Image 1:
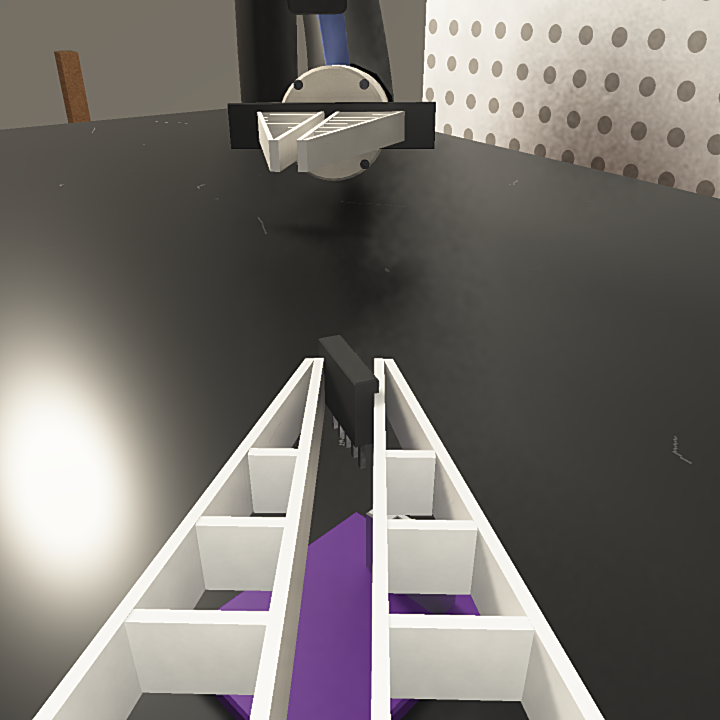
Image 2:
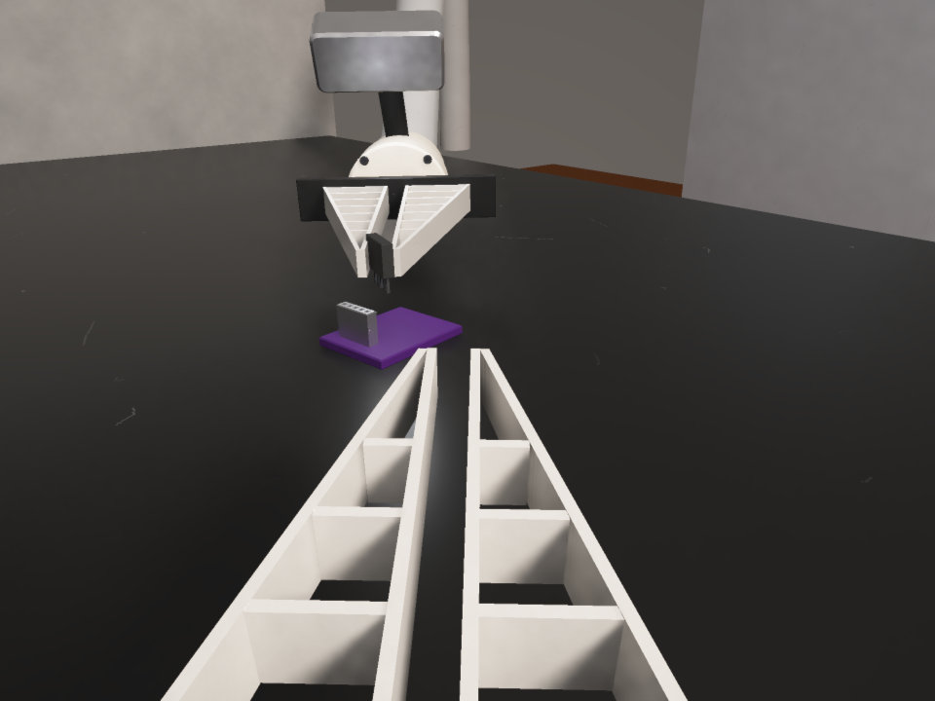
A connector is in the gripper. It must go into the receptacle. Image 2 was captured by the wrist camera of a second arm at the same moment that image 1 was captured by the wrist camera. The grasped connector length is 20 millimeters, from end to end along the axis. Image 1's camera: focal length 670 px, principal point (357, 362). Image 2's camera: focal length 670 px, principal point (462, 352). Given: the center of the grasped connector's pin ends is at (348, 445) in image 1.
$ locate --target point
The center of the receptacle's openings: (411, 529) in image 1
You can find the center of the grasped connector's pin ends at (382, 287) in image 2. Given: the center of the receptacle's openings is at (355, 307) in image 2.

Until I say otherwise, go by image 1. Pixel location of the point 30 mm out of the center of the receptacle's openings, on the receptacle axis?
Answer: (418, 393)

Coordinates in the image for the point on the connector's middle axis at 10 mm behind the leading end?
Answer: (347, 402)

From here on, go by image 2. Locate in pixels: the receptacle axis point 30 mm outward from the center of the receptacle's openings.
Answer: (349, 235)

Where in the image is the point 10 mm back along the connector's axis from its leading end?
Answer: (380, 262)

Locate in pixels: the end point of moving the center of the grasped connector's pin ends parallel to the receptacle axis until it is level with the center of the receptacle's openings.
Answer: (384, 315)

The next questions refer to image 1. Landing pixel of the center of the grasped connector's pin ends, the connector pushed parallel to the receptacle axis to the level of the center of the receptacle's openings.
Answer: (348, 492)

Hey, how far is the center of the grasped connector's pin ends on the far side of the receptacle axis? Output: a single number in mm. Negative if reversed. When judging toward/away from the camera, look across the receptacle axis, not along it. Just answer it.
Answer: 10.0

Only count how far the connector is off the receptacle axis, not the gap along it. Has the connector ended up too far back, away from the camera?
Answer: Yes

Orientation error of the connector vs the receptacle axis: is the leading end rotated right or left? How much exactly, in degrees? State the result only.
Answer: 0.0 deg

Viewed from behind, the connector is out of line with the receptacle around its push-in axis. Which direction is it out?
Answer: Clockwise

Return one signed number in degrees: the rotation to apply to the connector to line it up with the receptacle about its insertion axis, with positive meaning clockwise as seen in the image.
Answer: -23.7

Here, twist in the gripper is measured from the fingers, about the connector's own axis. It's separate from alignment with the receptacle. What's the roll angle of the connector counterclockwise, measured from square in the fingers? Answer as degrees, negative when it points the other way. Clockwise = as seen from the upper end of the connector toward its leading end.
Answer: 23.7

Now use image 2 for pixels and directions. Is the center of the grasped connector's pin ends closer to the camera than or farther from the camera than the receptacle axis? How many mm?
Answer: 11.6 mm closer

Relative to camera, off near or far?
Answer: Near
